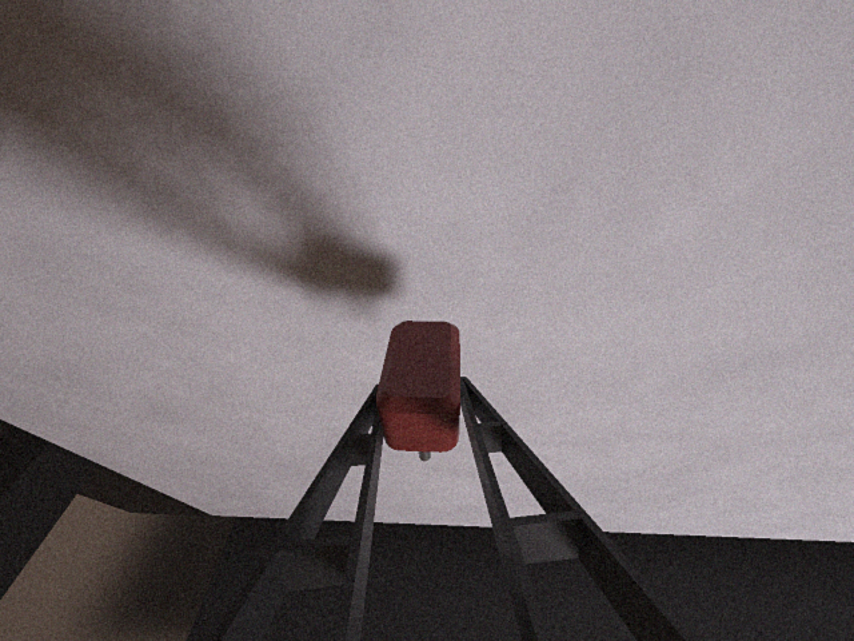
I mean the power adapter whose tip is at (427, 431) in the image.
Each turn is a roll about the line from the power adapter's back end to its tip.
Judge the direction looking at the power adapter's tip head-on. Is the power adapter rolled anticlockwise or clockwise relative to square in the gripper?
Anticlockwise
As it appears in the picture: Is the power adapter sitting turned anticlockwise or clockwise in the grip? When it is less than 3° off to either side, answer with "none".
Clockwise
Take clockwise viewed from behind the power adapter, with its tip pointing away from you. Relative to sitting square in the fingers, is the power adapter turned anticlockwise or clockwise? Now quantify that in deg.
8° clockwise
